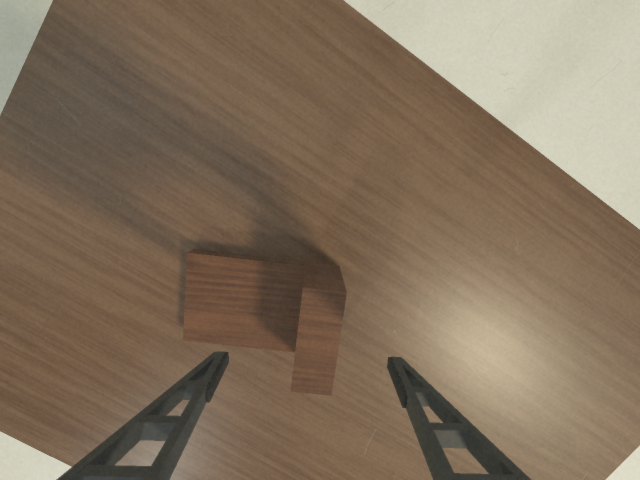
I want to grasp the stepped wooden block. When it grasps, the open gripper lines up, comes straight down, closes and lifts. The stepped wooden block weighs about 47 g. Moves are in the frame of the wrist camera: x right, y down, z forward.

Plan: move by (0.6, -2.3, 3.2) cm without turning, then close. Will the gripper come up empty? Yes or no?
No

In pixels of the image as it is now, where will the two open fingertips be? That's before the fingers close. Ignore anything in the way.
(257, 289) and (384, 293)
